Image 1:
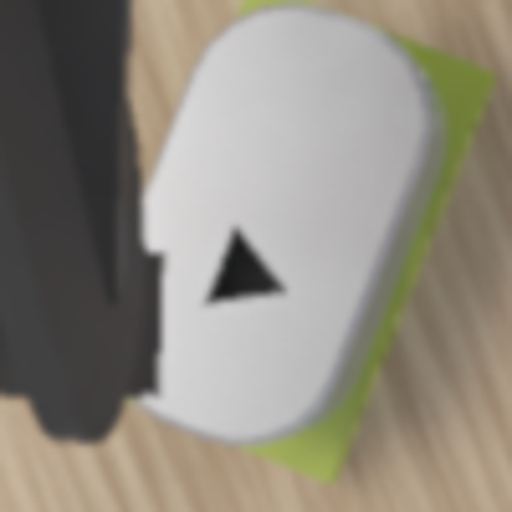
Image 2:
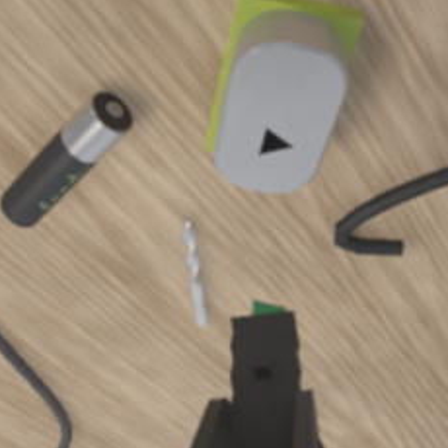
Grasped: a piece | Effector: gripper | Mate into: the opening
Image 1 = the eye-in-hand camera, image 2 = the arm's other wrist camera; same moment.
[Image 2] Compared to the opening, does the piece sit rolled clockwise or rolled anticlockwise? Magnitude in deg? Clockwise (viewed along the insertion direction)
20° anticlockwise

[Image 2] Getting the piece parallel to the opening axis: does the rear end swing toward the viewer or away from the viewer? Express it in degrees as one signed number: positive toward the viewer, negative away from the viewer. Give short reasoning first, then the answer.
If it were straight, the piece would be seen about 53° from end-on
It's seen about 51° from end-on
Its rear end leans 53 - 51 = 2° toward the viewer, so its tip points away from the viewer
Answer: -2

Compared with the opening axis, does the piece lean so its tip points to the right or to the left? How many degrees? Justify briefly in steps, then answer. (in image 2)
Tip at x=265, y=309
30 mm back along its center line: x=269, y=436
If it were straight, that would be at x=262, y=439
The difference has a component of 6.4 px to the right
At about 5.45 px/mm, that's 6.4 / 5.45 = 1.2 mm
Its rear end leans asin(1.2 / 30) = 2° that way, so its tip points to the left
Answer: 2° left

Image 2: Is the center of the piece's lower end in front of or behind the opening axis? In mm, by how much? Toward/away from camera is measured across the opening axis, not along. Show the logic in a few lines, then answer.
Tip at x=265, y=309, opening at x=273, y=143
Gap along the axis ≈ 46.6 mm
Pushed straight in, it lands at x=268, y=159
Its miss has a component of 16.1 px away from the viewer
Scale that way ≈ 3.05 px/mm
Offset = 16.1 / 3.05 = 5.3 mm
Answer: 5.3 mm behind
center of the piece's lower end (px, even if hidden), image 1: x=99, y=324
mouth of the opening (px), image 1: x=242, y=273
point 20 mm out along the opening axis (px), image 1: x=198, y=269
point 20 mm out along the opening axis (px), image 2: x=271, y=200
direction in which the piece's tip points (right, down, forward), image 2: [-0.05, -0.81, 0.59]
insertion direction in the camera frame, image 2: [-0.01, -0.83, 0.55]
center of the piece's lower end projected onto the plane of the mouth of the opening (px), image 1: x=224, y=322
